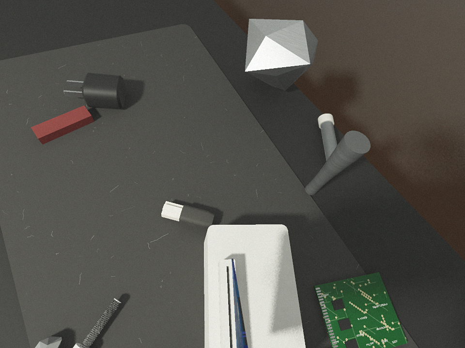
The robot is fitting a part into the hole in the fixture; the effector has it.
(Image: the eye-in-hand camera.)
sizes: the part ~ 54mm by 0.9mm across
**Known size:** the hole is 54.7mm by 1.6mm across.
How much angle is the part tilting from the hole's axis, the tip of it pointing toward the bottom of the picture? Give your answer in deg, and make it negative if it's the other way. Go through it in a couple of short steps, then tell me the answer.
Tip at [235, 314]
20 mm back along its center line: [237, 333]
If it were straight, that would be at [243, 312]
The difference has a component of 20.9 px toward the bottom of the picture
At about 2.65 px/mm, that's 20.9 / 2.65 = 7.9 mm
Its tail end leans asin(7.9 / 20) = 23° that way, so its tip points toward the top of the picture
Answer: -23
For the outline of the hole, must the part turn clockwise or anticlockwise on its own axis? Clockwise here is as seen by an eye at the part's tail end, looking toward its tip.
Clockwise
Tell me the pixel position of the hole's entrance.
[230, 314]
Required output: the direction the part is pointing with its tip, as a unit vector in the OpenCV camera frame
[-0.03, 0.08, 1.00]
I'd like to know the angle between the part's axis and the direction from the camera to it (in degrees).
22 degrees
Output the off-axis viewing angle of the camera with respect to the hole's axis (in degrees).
9 degrees
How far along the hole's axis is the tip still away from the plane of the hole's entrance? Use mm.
Can't tell exactly when looking along the axis: probably 23 to 42 mm. A side view would help.
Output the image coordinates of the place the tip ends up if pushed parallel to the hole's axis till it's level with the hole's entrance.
[227, 315]
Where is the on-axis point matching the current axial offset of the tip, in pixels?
[238, 313]
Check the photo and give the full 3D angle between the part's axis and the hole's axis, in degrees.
24 degrees
